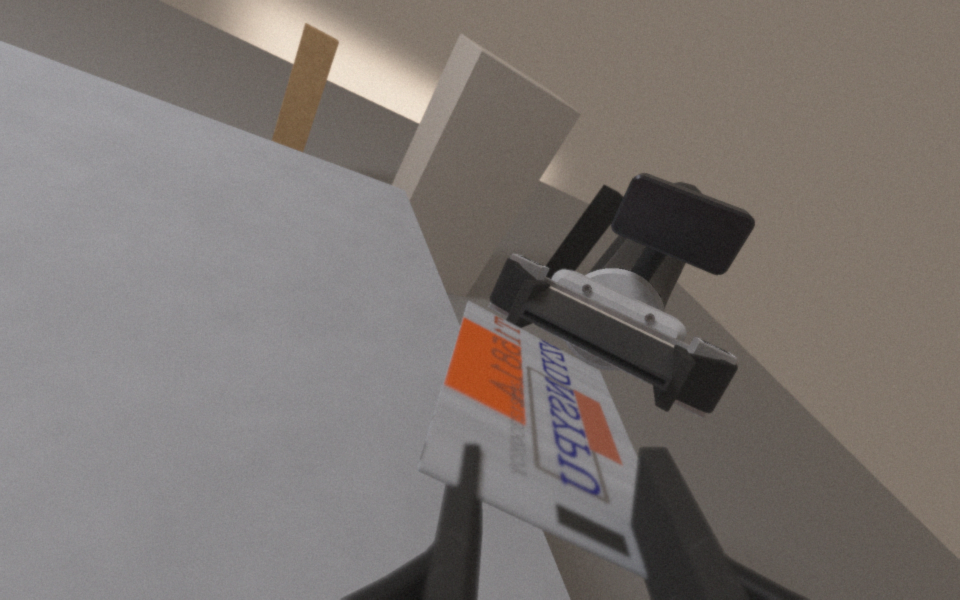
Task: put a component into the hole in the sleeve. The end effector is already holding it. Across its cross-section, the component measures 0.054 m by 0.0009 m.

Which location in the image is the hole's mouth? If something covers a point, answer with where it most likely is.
(590, 346)

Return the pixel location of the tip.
(534, 337)

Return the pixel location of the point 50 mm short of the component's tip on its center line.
(546, 416)

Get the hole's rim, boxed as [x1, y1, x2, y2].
[522, 309, 666, 386]

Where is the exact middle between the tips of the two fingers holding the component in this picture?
(557, 489)

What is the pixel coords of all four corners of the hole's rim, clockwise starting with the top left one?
(524, 309), (666, 380), (663, 386), (522, 314)

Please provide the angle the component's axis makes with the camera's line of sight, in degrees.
23°

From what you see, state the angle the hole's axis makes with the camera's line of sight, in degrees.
21°

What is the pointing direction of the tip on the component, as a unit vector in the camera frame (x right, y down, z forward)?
[0.05, -0.31, 0.95]

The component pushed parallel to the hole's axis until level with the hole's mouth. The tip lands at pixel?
(543, 329)

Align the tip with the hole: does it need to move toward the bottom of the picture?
Yes

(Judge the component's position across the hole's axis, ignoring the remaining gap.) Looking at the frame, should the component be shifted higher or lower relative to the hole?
Lower

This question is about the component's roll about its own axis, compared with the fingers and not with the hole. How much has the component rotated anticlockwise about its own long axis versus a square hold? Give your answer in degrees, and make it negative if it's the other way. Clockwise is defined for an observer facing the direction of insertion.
-29

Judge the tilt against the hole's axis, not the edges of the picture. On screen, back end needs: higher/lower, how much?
Higher, 4°

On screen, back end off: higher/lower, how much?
Lower, 4°

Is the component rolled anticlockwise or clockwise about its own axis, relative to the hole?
Clockwise

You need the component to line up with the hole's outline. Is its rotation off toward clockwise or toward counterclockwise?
It's off toward clockwise.

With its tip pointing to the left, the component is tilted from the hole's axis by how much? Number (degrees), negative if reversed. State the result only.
21

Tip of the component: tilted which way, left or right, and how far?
21° to the left
